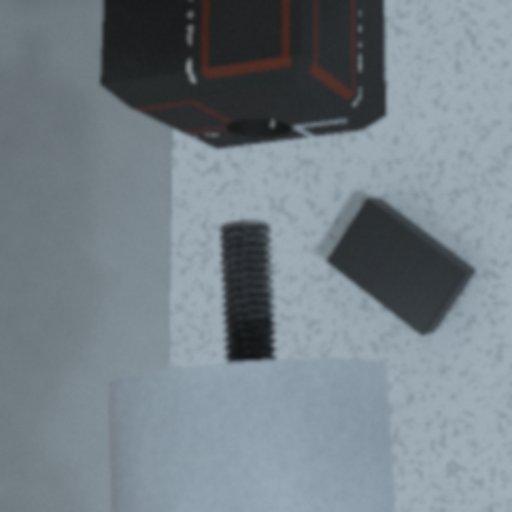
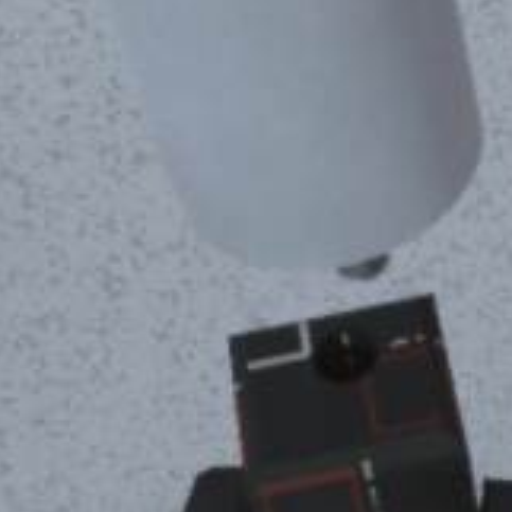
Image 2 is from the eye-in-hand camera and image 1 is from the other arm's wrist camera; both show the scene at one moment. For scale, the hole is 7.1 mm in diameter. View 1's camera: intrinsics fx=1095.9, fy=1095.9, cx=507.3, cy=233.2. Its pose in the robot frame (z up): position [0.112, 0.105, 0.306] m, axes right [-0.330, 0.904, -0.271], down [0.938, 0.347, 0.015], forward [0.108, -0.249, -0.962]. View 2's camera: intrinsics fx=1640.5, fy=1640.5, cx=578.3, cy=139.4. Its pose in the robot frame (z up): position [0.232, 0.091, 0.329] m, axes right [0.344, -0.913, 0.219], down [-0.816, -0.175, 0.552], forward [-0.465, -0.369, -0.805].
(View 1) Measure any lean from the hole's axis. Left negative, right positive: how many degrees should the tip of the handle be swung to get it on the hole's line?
3°
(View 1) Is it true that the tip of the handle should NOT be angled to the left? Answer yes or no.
yes
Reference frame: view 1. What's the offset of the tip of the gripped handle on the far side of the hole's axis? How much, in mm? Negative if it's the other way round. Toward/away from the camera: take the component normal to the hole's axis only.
5.3
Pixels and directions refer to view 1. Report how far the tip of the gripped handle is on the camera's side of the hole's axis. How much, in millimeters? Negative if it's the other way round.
-5.3
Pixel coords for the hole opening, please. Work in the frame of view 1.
(258, 128)
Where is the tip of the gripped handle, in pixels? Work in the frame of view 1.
(245, 225)
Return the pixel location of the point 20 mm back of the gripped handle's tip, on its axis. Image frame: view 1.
(252, 402)
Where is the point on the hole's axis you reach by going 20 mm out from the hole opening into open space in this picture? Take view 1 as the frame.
(257, 306)
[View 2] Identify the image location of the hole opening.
(345, 355)
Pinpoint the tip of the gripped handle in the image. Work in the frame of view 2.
(362, 260)
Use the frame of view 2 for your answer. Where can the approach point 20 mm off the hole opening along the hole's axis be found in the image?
(315, 234)
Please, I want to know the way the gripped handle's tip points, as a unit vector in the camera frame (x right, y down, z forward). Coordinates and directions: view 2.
[0.09, 0.68, 0.73]
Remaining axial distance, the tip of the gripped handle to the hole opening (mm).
10.0 mm
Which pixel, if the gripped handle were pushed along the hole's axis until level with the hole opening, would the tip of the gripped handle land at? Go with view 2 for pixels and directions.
(375, 319)
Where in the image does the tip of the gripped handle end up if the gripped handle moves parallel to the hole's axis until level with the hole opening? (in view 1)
(246, 141)
